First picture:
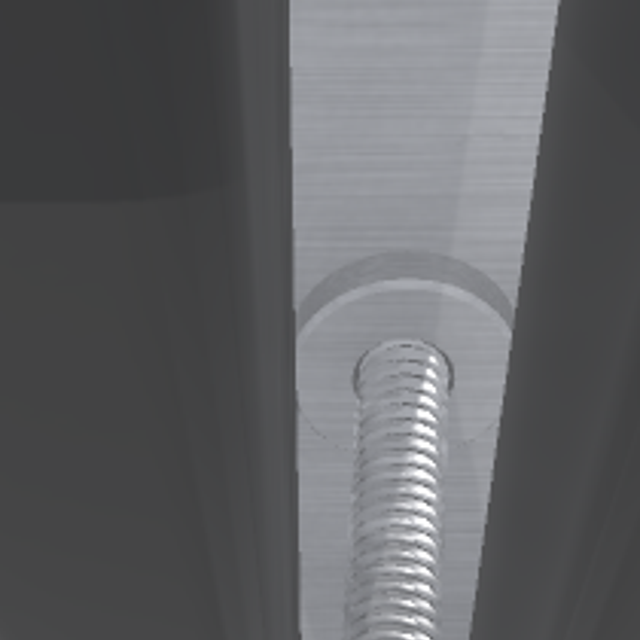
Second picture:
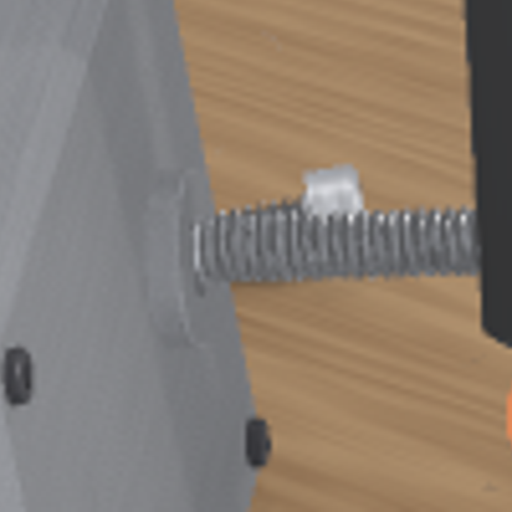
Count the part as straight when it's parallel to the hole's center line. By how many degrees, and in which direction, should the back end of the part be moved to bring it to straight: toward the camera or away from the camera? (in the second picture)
2°, away from the camera

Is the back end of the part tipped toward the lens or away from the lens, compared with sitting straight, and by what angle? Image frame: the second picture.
Toward the lens, 2°

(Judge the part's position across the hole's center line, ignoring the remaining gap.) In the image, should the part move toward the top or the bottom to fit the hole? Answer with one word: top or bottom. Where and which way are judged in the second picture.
bottom

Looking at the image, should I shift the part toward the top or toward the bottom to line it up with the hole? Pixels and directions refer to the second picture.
Shift it toward the bottom of the image.

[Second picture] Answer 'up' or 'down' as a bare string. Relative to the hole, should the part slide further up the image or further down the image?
down
